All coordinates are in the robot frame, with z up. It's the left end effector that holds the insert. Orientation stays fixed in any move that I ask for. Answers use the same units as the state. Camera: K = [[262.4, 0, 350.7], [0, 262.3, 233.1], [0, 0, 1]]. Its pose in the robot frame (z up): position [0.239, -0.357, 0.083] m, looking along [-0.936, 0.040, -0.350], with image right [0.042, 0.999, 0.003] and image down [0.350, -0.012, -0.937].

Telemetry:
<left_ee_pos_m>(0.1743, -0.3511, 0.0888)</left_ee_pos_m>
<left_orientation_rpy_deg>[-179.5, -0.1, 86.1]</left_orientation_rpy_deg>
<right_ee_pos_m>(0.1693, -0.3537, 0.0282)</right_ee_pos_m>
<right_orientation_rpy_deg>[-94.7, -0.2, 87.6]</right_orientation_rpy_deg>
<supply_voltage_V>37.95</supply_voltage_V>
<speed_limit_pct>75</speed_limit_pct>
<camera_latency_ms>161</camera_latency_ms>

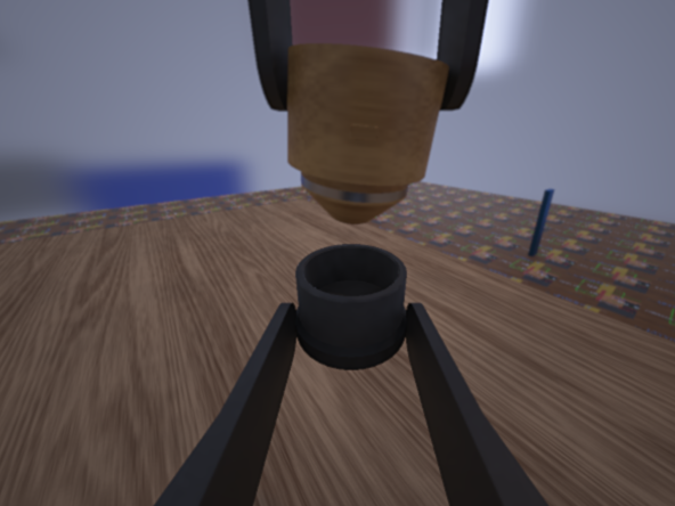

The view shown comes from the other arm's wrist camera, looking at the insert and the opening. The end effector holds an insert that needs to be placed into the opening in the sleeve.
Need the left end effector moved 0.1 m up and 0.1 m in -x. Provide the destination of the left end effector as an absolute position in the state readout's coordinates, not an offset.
(0.0743, -0.3511, 0.1888)
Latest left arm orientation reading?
[-179.5, -0.1, 86.1]
